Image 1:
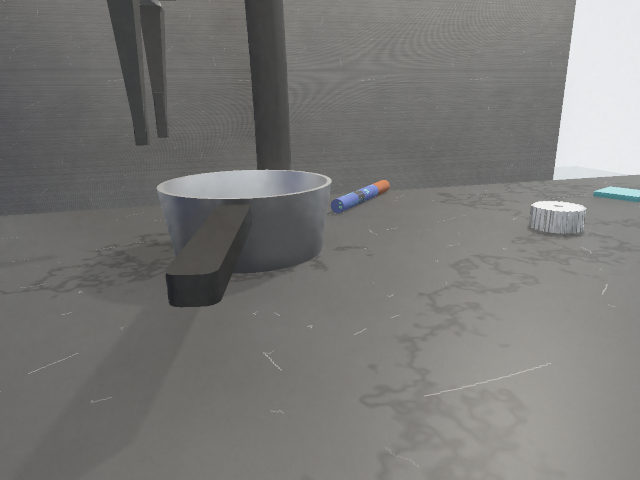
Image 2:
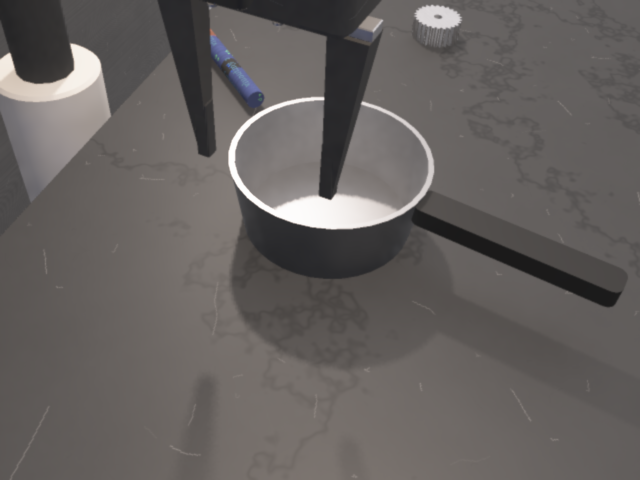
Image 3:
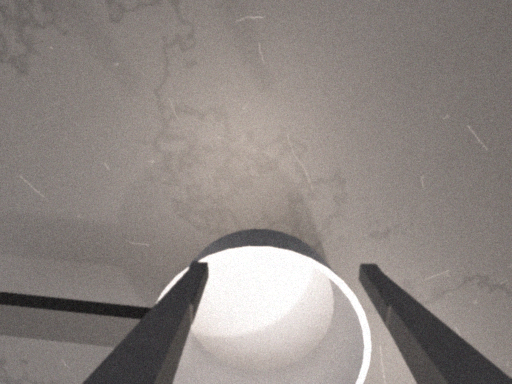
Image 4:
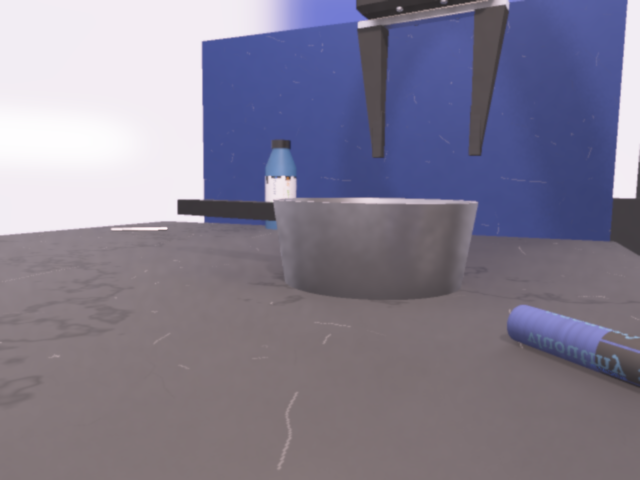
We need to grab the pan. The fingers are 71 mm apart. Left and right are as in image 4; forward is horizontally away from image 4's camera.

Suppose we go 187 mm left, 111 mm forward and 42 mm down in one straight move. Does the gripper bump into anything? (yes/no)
no
